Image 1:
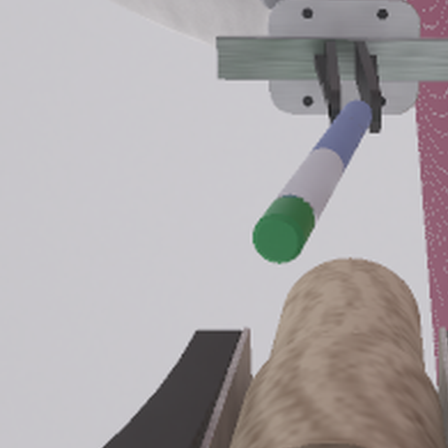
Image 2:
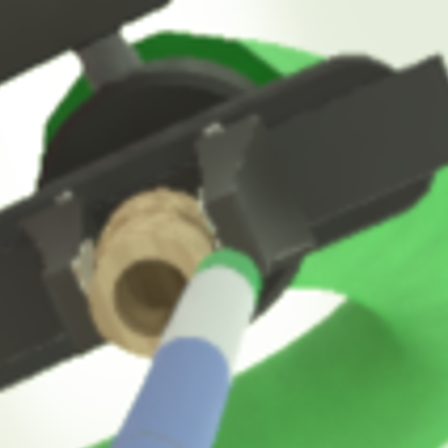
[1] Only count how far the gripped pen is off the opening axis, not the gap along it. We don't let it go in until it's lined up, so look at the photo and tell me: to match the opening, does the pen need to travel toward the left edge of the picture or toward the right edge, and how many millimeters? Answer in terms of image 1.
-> Toward the right edge, 14.8 mm
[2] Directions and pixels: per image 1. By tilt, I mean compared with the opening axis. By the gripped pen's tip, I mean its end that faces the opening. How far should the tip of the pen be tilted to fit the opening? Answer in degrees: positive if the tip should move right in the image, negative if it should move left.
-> +5°
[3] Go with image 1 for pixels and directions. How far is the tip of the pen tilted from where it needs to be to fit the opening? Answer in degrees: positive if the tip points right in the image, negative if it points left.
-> -5°
